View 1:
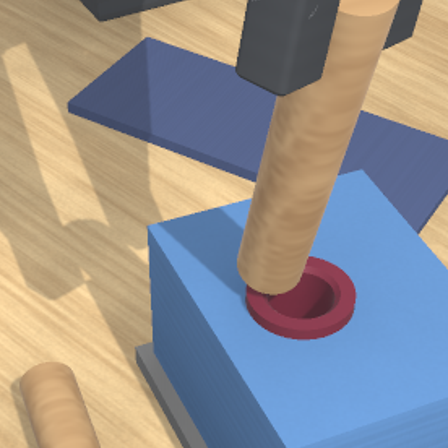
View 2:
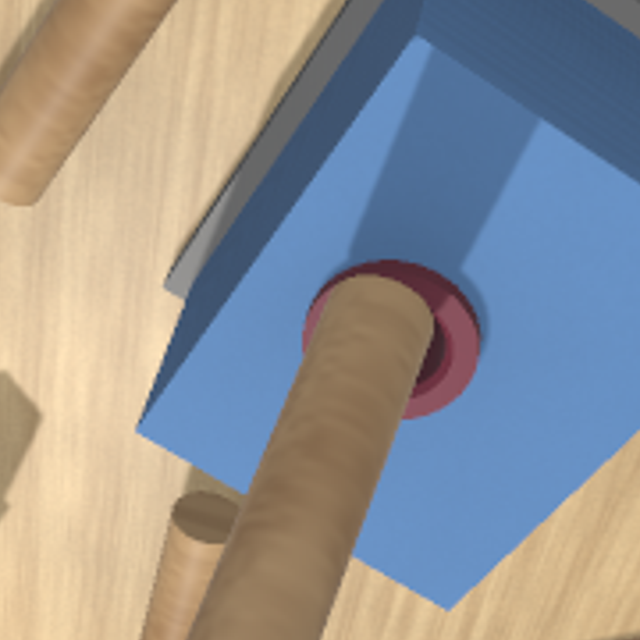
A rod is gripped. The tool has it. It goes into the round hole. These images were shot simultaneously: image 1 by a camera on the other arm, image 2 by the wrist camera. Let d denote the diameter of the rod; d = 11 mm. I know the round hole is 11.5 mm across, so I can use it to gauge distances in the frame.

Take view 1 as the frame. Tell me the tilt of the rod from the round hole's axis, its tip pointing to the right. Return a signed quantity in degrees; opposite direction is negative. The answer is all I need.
-8
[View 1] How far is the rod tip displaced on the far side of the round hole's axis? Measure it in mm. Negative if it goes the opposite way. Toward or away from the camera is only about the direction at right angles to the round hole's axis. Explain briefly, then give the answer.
View 1: tip at (269, 265), round hole at (301, 291)
View 2: tip at (380, 315), round hole at (389, 348)
Let g be the gap along the axis, d the offset away from view 1's camera, and s the offset to the right in view 1
s ≈ -5.6 mm
In view 1 it looks 3.6 mm out along the axis: 0.75 g + 0.66 d + 0.01 s = 3.6
In view 2 it looks -3.0 mm out along the axis: 0.57 g - 0.48 d + 0.66 s = -3.0
Solving: g = 3.0 mm, d = 2.1 mm
Answer: 2.1
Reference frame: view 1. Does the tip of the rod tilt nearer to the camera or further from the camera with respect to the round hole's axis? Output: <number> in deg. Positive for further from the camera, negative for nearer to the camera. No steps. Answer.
15
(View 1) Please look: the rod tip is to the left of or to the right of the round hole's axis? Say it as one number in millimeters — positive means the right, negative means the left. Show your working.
Tip at (269, 265), round hole at (301, 291)
Gap along the axis ≈ 3.1 mm
Pushed straight in, it lands at (268, 280)
Its miss has a component of 33.4 px to the left
Scale that way ≈ 5.99 px/mm
Offset = 33.4 / 5.99 = 5.6 mm
Answer: -5.6
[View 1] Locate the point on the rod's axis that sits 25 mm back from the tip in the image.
(300, 163)
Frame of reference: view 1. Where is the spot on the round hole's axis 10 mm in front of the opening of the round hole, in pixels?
(306, 242)
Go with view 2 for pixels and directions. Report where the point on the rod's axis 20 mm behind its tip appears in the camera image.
(319, 470)
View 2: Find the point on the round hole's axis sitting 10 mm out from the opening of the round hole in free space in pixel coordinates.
(377, 406)
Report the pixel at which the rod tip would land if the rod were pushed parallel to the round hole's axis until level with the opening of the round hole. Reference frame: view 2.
(384, 299)
